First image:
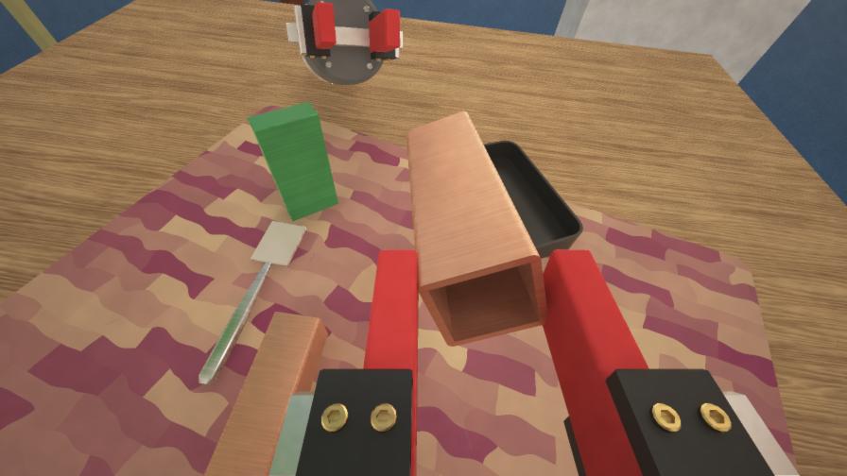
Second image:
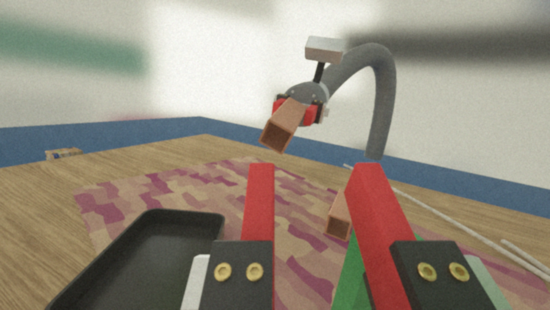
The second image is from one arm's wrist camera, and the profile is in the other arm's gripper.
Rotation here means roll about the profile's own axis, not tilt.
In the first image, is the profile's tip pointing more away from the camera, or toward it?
away
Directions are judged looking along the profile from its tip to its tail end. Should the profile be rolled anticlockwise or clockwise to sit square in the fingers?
anticlockwise
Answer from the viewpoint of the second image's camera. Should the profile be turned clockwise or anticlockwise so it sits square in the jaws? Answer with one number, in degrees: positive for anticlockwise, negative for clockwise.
18
